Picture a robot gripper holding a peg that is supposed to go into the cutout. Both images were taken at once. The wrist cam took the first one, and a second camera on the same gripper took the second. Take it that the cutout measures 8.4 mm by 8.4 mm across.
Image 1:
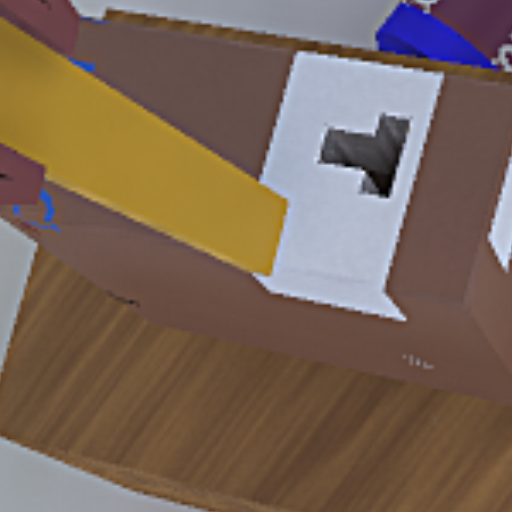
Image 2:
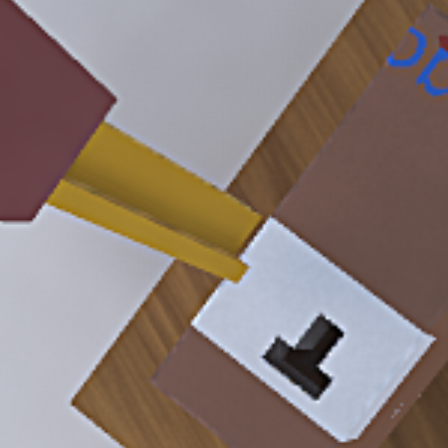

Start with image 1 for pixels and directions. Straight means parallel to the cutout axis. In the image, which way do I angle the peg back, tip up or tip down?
Tip down

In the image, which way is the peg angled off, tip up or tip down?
Tip up

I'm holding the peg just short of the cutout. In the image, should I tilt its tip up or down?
Down

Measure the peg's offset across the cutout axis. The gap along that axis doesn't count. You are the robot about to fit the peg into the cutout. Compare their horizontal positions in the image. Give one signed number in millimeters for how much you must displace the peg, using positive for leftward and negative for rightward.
-9.3 mm

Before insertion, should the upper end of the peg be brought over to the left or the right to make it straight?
right

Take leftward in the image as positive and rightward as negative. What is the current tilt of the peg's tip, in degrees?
-1.8°

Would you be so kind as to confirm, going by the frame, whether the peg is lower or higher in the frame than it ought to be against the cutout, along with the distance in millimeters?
Lower, 11.0 mm

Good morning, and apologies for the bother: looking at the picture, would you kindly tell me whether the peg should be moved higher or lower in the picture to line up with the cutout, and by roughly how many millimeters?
Higher, by 11.0 mm
